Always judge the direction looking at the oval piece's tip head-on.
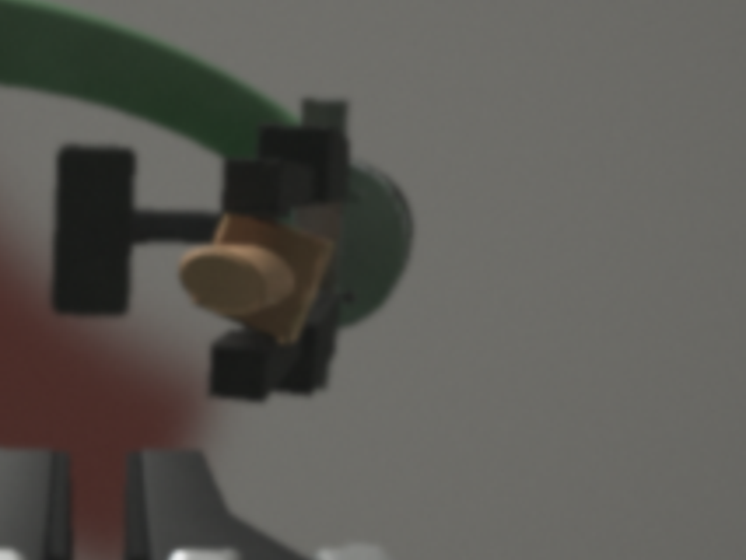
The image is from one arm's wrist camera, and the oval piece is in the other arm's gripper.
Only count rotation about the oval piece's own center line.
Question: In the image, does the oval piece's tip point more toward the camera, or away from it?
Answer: toward
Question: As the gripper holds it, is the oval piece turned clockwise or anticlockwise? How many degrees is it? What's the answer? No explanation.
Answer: clockwise, 17 degrees
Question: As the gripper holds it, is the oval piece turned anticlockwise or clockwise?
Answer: clockwise
